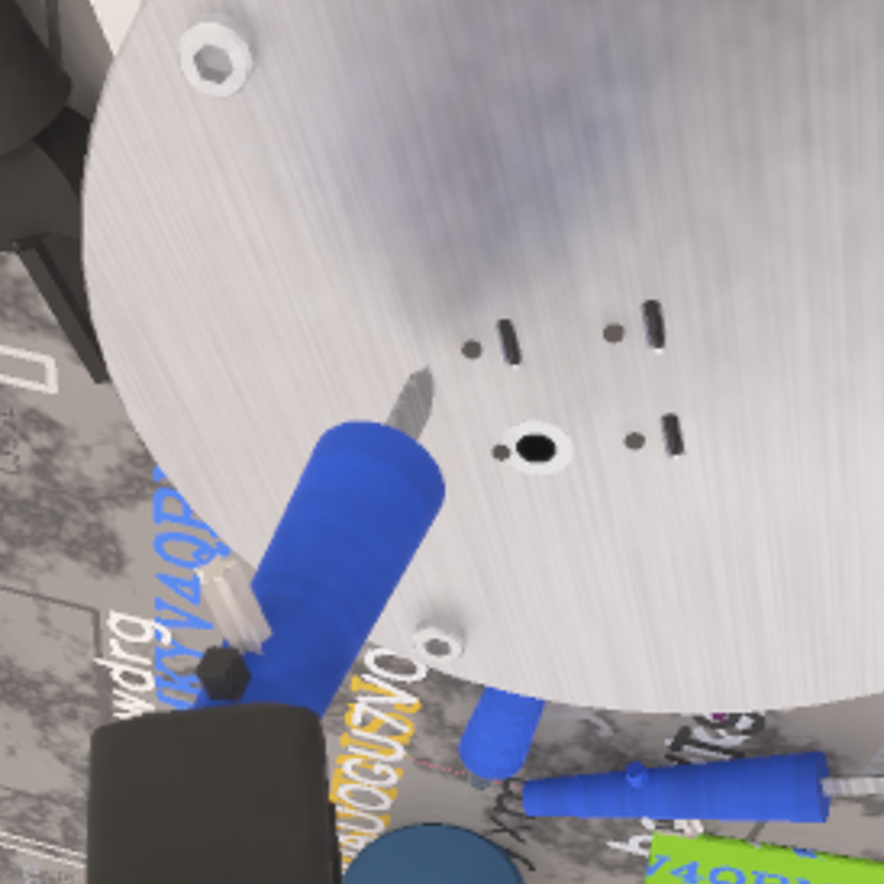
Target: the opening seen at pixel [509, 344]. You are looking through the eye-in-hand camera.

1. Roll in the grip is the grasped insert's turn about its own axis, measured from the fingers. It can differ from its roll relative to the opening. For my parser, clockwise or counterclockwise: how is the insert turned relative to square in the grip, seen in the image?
counterclockwise
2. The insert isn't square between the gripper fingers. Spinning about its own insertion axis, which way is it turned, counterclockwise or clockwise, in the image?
counterclockwise
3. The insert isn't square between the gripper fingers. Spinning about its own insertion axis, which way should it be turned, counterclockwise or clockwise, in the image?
clockwise
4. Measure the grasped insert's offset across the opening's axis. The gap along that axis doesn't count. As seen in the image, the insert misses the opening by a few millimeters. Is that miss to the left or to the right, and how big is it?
To the left, 7 mm
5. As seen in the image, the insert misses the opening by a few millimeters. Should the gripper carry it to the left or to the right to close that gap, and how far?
To the right, 7 mm
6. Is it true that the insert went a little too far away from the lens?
Yes
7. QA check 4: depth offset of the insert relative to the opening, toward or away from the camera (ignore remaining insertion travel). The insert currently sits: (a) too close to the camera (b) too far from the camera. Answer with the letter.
b
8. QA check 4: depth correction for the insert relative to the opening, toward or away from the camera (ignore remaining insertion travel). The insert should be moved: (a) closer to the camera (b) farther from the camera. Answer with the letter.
a
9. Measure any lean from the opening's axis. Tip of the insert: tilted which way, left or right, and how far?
8° to the right
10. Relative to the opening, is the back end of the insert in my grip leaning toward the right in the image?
No
